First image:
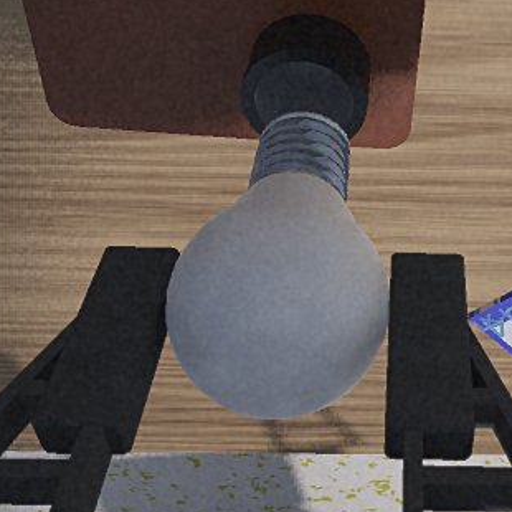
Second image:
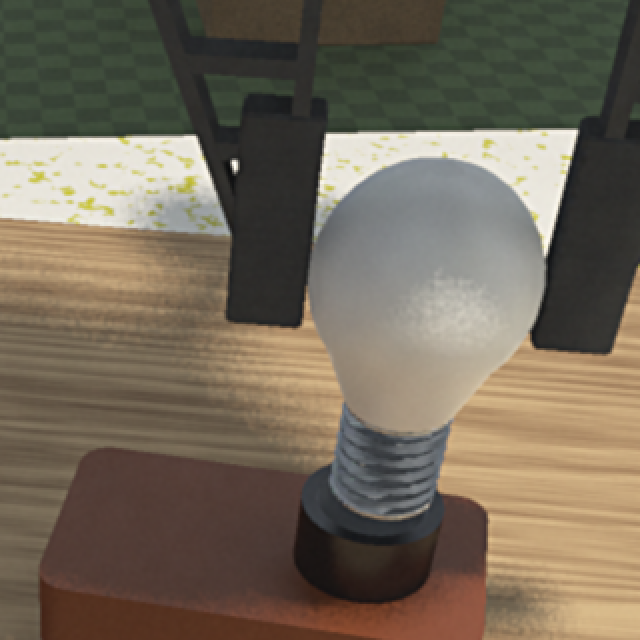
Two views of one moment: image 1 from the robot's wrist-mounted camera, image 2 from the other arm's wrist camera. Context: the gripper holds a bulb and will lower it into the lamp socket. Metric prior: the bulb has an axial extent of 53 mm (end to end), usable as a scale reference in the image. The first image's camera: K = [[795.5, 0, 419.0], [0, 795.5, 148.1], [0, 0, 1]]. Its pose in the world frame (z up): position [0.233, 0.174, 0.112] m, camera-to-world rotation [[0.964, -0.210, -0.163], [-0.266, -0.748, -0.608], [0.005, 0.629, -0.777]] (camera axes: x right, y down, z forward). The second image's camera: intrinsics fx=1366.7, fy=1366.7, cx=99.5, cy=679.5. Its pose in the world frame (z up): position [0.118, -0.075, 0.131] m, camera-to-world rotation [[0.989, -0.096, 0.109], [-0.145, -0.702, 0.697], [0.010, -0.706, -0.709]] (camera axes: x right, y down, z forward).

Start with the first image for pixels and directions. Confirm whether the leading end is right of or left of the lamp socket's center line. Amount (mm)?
Right, 2 mm

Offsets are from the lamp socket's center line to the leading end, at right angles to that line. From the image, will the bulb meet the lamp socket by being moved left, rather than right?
Yes

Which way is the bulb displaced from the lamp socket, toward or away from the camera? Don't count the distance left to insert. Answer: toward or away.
away

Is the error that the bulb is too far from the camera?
Yes
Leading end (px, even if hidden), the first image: (305, 145)
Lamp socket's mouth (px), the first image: (304, 103)
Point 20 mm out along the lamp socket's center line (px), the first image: (291, 173)
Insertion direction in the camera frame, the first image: [-0.01, -0.63, 0.78]
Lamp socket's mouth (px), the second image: (372, 500)
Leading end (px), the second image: (381, 488)
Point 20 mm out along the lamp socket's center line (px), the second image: (392, 397)
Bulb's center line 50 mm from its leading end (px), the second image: (442, 190)
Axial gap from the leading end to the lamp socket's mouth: 6 mm
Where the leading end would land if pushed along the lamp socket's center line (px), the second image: (375, 519)
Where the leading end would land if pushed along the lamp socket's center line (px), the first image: (308, 124)

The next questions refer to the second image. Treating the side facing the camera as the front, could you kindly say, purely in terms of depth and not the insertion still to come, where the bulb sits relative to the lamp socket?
In front of it

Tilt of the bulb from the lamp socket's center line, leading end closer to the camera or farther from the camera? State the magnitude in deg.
Farther, 1 degree
